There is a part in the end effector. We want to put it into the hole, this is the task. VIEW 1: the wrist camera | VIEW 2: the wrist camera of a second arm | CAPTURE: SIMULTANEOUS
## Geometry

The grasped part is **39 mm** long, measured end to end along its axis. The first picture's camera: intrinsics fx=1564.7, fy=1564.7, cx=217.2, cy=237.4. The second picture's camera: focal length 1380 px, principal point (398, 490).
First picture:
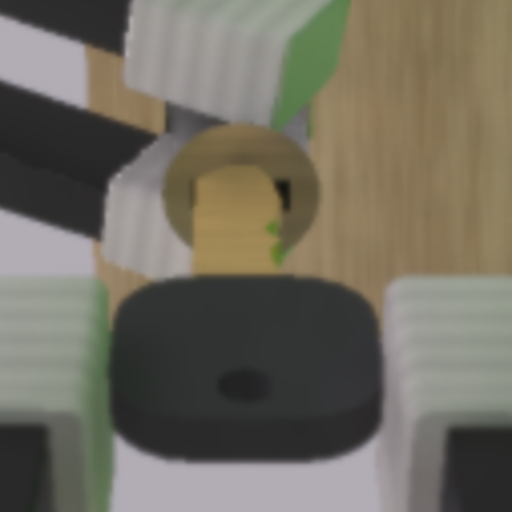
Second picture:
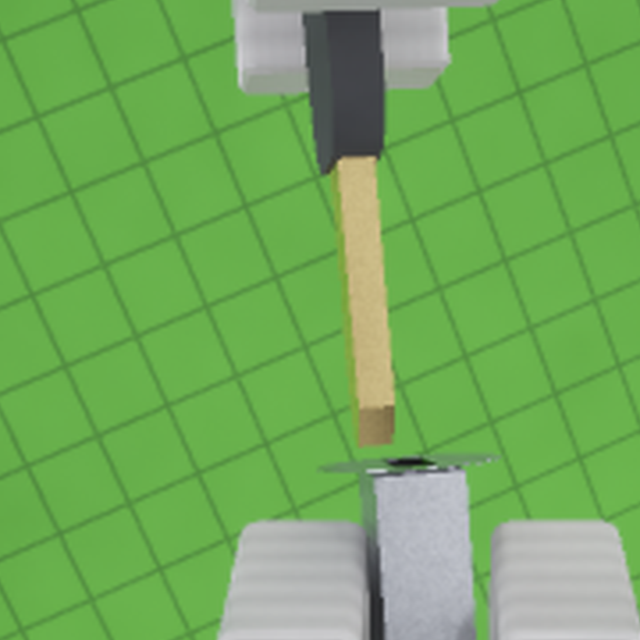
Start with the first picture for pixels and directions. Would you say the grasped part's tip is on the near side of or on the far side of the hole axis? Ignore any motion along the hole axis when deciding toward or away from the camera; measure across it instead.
Near side
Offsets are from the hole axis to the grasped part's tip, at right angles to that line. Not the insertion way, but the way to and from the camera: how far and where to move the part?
2.5 mm farther from the camera
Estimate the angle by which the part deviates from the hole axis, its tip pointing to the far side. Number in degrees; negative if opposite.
1
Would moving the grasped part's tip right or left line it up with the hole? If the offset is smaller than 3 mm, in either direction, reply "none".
none
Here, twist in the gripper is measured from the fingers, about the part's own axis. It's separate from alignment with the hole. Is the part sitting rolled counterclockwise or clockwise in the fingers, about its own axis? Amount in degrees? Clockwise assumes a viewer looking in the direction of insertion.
0°
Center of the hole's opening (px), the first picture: (241, 195)
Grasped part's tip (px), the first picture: (242, 177)
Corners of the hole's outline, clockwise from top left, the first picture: (192, 179), (290, 179), (289, 211), (192, 211)
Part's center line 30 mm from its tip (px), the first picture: (245, 363)
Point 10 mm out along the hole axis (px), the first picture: (242, 250)
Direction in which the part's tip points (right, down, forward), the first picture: [0.01, -0.47, 0.88]
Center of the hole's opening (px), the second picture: (408, 462)
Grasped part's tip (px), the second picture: (374, 444)
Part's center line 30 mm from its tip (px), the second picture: (339, 35)
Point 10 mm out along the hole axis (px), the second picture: (399, 329)
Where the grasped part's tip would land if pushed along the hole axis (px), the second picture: (375, 465)
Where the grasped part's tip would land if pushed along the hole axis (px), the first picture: (242, 170)
